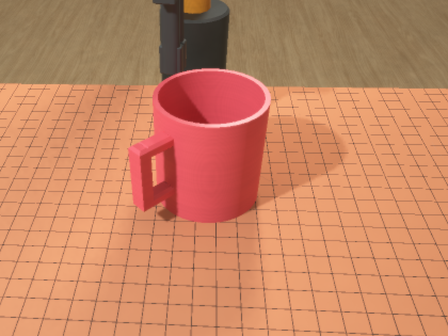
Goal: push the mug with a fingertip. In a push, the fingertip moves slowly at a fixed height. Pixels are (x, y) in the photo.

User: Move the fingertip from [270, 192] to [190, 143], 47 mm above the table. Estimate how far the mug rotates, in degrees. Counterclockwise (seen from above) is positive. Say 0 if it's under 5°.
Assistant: -15
